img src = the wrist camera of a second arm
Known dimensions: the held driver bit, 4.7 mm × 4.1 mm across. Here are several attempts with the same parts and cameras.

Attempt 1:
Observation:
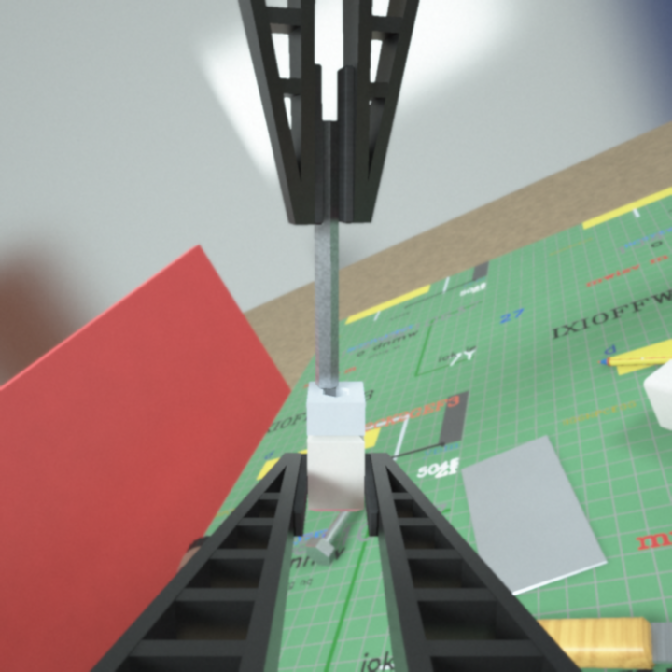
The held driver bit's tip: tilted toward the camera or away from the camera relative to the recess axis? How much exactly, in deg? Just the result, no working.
0°
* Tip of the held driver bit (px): (327, 386)
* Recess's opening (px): (335, 391)

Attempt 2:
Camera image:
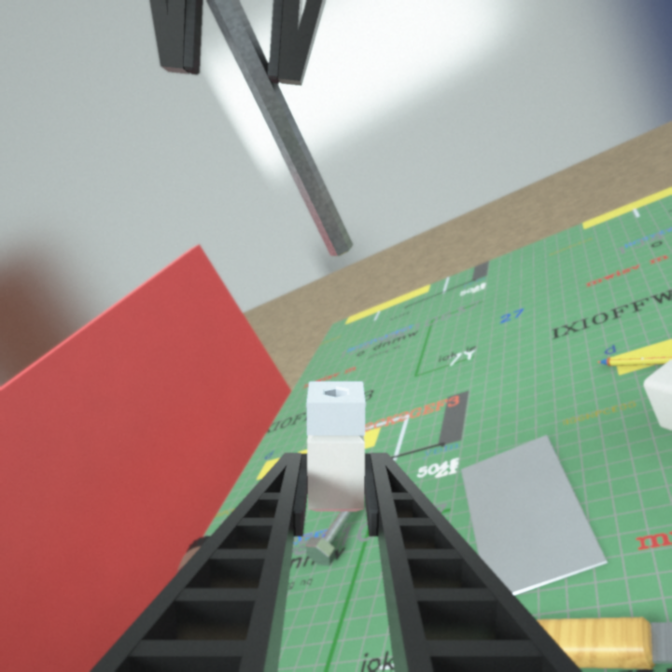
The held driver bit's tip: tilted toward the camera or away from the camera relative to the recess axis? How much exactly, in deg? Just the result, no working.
Away, 11°
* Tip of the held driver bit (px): (342, 251)
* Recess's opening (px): (335, 391)

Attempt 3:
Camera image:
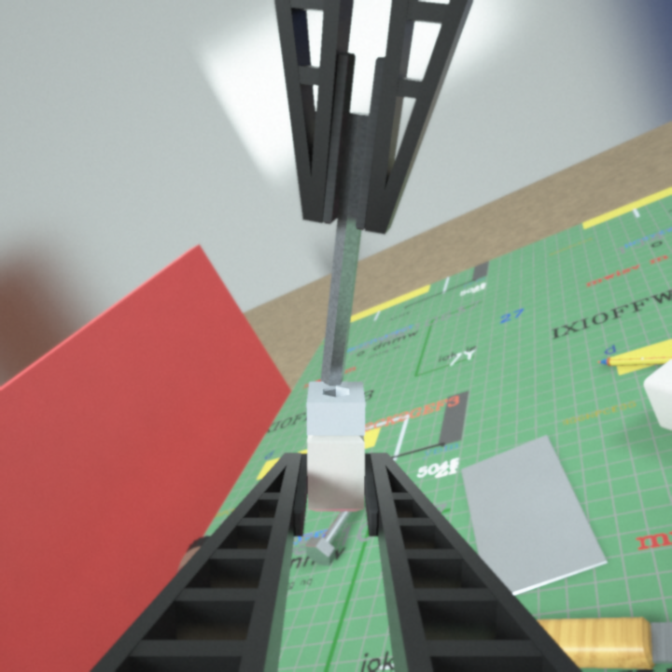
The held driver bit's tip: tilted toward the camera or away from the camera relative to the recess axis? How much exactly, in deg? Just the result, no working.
Away, 10°
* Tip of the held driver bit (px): (331, 381)
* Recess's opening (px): (335, 391)

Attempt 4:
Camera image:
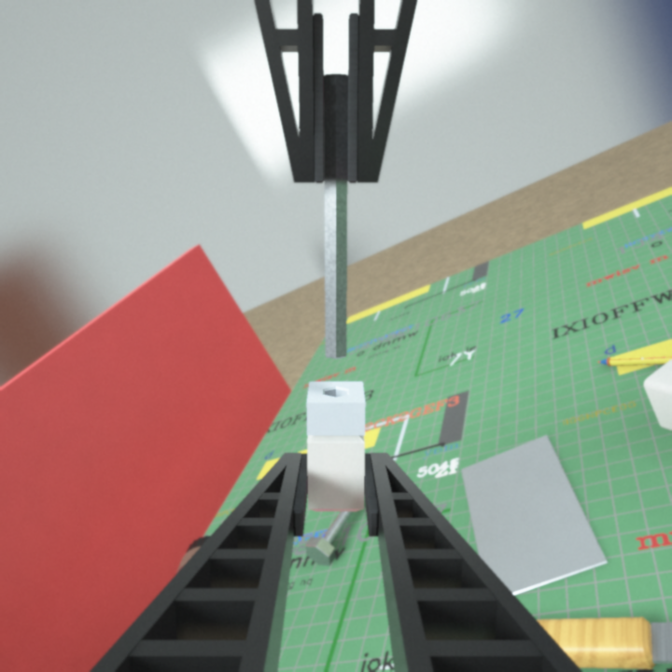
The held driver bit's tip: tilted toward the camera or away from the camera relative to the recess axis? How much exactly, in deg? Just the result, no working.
0°
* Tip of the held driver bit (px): (336, 355)
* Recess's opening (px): (335, 391)

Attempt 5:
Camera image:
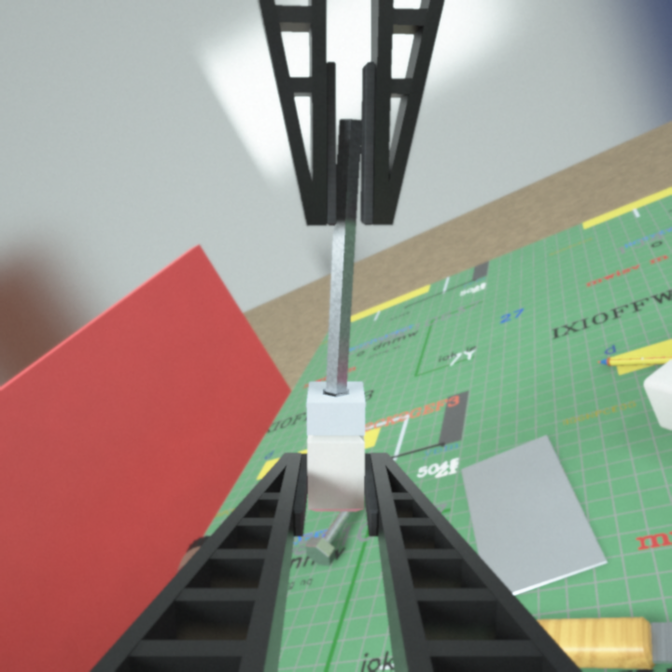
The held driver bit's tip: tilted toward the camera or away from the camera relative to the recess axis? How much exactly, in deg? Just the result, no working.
0°
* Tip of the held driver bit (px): (336, 390)
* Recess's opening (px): (335, 391)

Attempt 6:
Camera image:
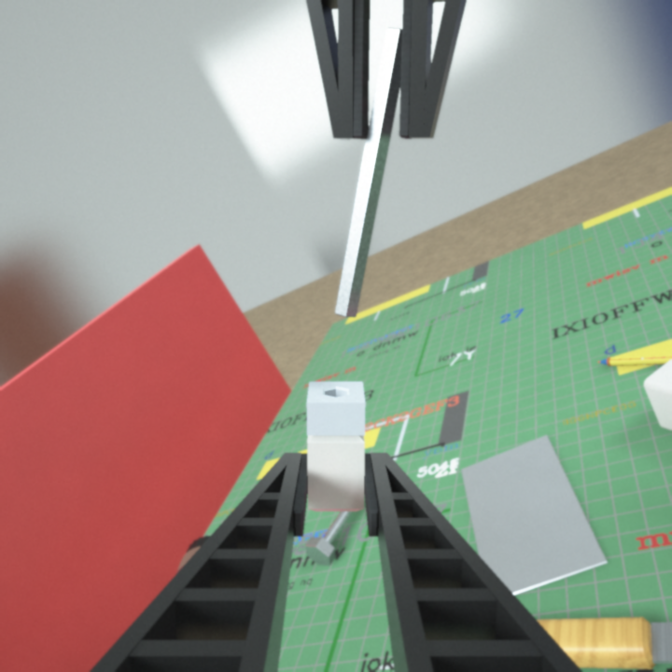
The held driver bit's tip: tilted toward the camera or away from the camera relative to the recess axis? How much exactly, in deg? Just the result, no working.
0°
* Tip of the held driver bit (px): (345, 314)
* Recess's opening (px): (335, 391)
